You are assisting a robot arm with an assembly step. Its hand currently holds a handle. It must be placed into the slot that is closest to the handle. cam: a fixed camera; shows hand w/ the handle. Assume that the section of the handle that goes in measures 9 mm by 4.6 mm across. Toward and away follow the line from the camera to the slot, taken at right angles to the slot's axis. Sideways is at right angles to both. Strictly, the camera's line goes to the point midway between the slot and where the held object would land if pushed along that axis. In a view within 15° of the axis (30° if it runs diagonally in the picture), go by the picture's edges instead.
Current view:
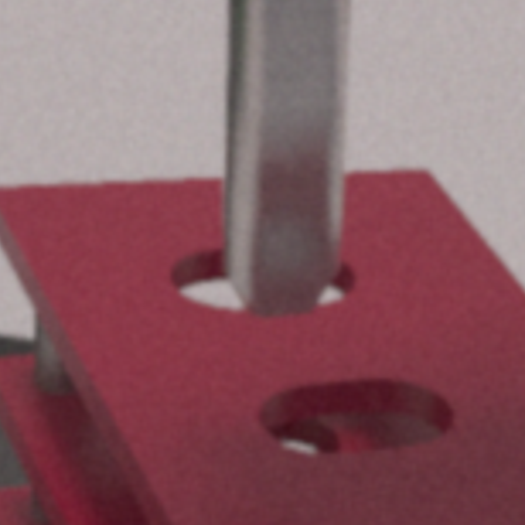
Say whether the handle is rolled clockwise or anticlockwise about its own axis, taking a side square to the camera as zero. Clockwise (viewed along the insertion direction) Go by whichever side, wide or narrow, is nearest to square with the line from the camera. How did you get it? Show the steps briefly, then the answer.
Across its leading end, its midline runs from [246, 311] to [314, 304]
Square to the camera, that would run from [245, 306] to [316, 309]
So it's rolled about 18° anticlockwise
Answer: anticlockwise
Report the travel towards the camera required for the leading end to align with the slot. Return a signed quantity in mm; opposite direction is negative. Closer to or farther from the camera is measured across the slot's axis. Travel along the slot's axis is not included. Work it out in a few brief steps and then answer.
Leading end at [280, 308], slot at [358, 415]
Gap along the axis ≈ 11.7 mm
Pushed straight in, it lands at [272, 425]
Its miss has a component of 15.1 px nearer to the camera
Scale that way ≈ 6.05 px/mm
Offset = 15.1 / 6.05 = 2.5 mm
Answer: -2.5
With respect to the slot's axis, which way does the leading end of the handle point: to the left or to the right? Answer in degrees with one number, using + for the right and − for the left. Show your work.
Leading end at [280, 308]
20 mm back along its center line: [287, 92]
If it were straight, that would be at [296, 93]
The difference has a component of 9.2 px to the left
At about 13.94 px/mm, that's 9.2 / 13.94 = 0.7 mm
Its rear end leans asin(0.7 / 20) = 2° that way, so its leading end points to the right
Answer: 2
